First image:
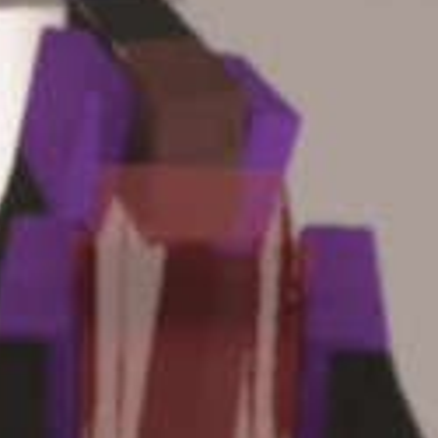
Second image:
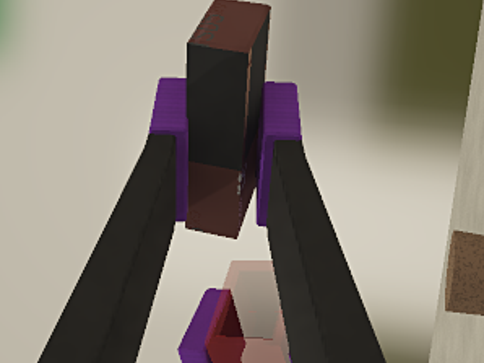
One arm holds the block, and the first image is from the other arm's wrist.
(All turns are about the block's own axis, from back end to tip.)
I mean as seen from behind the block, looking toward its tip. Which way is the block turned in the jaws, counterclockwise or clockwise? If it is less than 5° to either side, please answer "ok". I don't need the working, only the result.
clockwise
